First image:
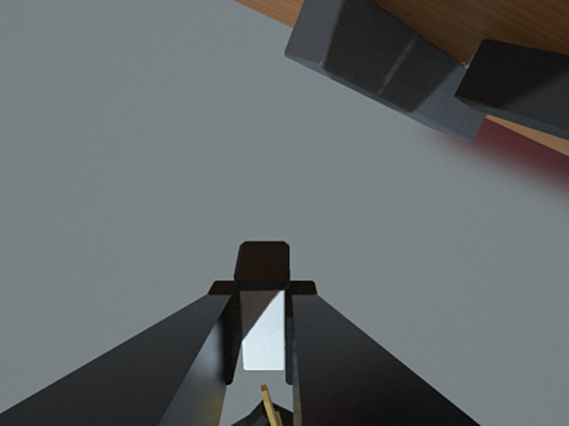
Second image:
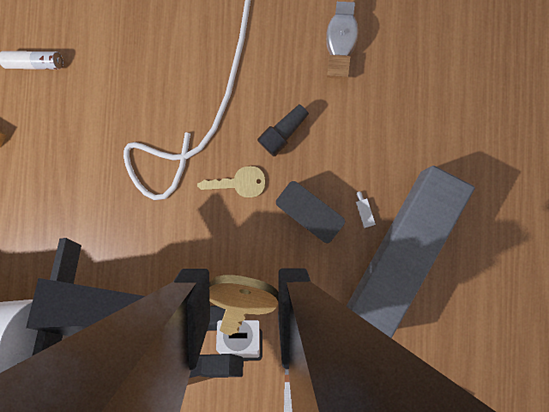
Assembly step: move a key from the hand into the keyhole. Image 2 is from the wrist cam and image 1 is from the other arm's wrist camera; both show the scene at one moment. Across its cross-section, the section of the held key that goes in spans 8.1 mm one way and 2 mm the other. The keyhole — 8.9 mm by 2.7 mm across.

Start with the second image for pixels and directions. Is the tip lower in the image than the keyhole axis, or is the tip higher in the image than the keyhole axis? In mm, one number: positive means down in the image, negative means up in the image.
0.9

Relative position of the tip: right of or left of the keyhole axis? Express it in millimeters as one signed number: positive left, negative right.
3.3

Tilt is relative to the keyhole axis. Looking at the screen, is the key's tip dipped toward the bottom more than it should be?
Yes

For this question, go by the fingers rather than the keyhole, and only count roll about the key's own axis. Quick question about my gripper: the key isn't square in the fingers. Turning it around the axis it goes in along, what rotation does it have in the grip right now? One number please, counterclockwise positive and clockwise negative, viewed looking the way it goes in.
-9°

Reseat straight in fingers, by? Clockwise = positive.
-9°

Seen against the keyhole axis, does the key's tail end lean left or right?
right

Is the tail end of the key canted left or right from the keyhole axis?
right
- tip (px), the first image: [263, 387]
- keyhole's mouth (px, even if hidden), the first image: [265, 348]
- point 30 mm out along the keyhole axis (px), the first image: [267, 408]
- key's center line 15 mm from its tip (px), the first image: [270, 409]
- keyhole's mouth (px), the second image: [237, 335]
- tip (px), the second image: [228, 332]
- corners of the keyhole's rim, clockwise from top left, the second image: [228, 332], [247, 332], [247, 338], [228, 338]
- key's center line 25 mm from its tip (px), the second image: [235, 313]
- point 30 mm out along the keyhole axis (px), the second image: [233, 325]
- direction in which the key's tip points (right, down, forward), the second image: [-0.21, 0.55, 0.81]
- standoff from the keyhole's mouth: 15.6 mm
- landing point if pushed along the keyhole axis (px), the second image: [230, 337]
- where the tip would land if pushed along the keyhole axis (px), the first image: [262, 355]

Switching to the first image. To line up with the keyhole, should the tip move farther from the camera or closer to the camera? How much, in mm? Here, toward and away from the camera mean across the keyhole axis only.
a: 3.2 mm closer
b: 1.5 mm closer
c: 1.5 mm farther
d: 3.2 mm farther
d

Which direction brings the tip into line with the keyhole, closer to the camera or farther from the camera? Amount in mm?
3.2 mm farther
